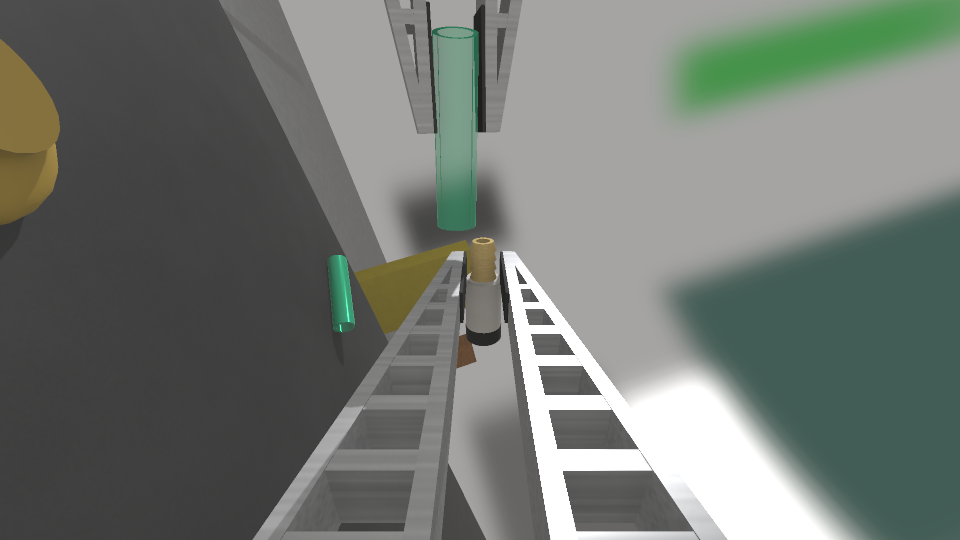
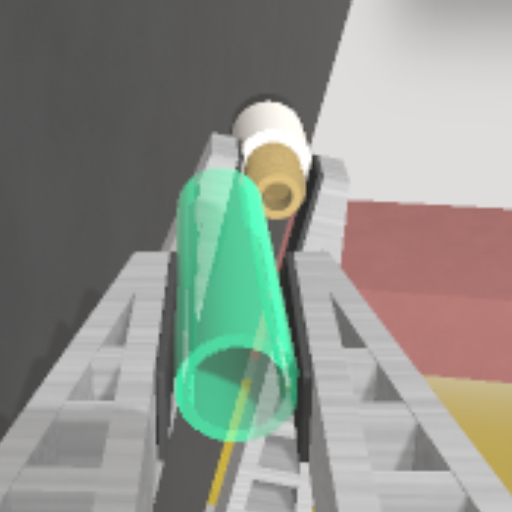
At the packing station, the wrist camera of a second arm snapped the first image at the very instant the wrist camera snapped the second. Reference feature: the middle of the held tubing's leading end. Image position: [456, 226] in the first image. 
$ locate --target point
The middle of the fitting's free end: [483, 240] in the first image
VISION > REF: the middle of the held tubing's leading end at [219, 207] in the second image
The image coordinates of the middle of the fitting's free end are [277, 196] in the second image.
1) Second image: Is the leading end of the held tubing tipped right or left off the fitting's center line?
Left
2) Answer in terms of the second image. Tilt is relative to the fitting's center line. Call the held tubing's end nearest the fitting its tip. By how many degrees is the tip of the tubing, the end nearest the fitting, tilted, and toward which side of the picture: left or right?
2° to the left
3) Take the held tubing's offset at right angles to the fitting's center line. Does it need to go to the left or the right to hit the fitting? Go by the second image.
right
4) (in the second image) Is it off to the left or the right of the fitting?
left
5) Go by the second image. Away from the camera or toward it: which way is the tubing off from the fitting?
toward
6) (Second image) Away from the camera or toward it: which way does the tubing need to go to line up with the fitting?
away
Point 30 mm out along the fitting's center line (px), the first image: [482, 150]
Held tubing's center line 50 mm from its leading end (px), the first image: [455, 53]
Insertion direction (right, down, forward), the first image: [0.01, 0.92, 0.39]
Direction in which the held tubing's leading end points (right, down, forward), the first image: [-0.02, 0.92, 0.39]
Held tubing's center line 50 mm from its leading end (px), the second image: [235, 366]
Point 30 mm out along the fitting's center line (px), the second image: [290, 273]
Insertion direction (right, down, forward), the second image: [0.03, -0.45, 0.89]
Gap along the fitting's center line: 5.9 mm
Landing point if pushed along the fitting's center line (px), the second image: [219, 195]
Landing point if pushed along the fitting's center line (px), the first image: [457, 242]
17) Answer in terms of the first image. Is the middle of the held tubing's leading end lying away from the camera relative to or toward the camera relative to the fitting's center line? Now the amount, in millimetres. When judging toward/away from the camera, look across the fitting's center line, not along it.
Toward, 1.4 mm
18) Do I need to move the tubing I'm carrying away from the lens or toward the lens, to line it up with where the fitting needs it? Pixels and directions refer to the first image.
I need to move it away from the lens.
